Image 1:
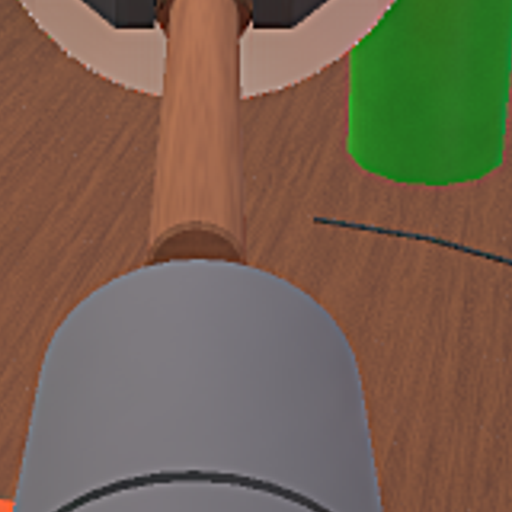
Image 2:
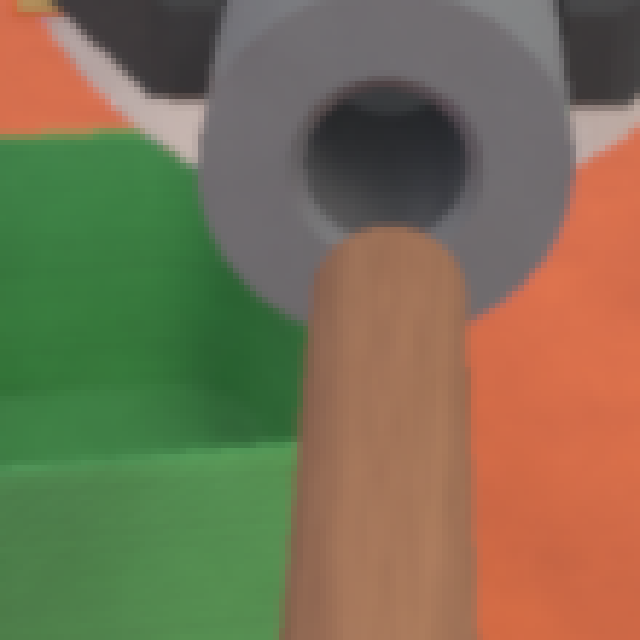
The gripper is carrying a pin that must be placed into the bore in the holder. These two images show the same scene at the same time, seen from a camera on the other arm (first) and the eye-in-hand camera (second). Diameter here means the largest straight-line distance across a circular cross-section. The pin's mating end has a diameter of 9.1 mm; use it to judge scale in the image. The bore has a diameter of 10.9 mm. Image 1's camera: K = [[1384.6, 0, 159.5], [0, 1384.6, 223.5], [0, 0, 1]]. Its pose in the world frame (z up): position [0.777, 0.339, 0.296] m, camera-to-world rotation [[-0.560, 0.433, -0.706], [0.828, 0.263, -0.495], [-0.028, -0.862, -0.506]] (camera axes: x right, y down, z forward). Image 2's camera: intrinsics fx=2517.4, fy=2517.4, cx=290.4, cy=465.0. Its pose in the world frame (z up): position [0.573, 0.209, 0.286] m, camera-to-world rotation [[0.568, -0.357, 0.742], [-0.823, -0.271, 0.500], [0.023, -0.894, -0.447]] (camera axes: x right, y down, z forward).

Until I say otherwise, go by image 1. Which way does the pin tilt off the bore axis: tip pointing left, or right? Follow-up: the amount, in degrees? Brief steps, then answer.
Tip at [196, 268]
50 mm back along its center line: [202, 65]
If it were straight, that would be at [201, 68]
The difference has a component of 0.8 px right
At about 8.22 px/mm, that's 0.8 / 8.22 = 0.1 mm
Its rear end leans asin(0.1 / 50) = 0° that way
=> 0°
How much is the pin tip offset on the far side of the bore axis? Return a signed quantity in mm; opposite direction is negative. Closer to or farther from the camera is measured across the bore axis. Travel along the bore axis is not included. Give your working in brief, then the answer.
Image 1: tip at [196, 268], bore at [199, 400]
Image 2: tip at [389, 294], bore at [385, 171]
Let g be the gap along the axis, d the offset away from image 1's camera, and s the offset to the right in image 1
s ≈ -0.5 mm
In image 1 it looks 11.7 mm out along the axis: 0.57 g - 0.82 d = 11.7
In image 2 it looks 7.1 mm out along the axis: 0.39 g + 0.92 d + 0.02 s = 7.1
Solving: g = 19.7 mm, d = -0.6 mm
=> -0.6
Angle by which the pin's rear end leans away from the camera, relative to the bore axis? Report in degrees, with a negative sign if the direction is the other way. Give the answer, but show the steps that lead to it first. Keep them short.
Tip at [196, 268]
50 mm back along its center line: [202, 65]
If it were straight, that would be at [201, 68]
The difference has a component of 2.8 px toward the camera
At about 7.73 px/mm, that's 2.8 / 7.73 = 0.4 mm
Its rear end leans asin(0.4 / 50) = 0° that way
=> 0
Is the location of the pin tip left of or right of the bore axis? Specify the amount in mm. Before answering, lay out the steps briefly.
Tip at [196, 268], bore at [199, 400]
Gap along the axis ≈ 19.8 mm
Pushed straight in, it lands at [193, 394]
Its miss has a component of 6.2 px left
Scale that way ≈ 12.98 px/mm
Offset = 6.2 / 12.98 = 0.5 mm
=> left, 0.5 mm
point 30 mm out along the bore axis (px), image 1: [202, 222]
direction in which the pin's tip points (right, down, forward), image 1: [-0.04, 0.47, -0.88]
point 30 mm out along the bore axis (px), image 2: [378, 383]
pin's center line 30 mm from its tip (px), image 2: [381, 559]
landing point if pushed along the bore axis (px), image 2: [392, 163]
